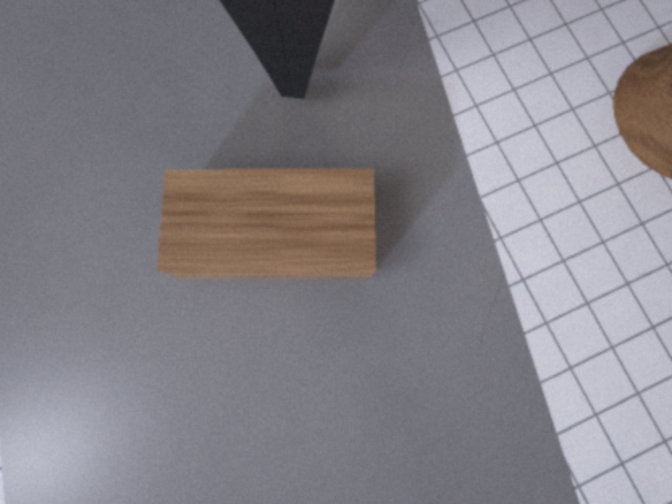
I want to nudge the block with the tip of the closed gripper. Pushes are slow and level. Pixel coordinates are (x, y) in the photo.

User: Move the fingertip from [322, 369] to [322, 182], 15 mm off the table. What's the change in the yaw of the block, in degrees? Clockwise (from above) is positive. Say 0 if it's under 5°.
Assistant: -50
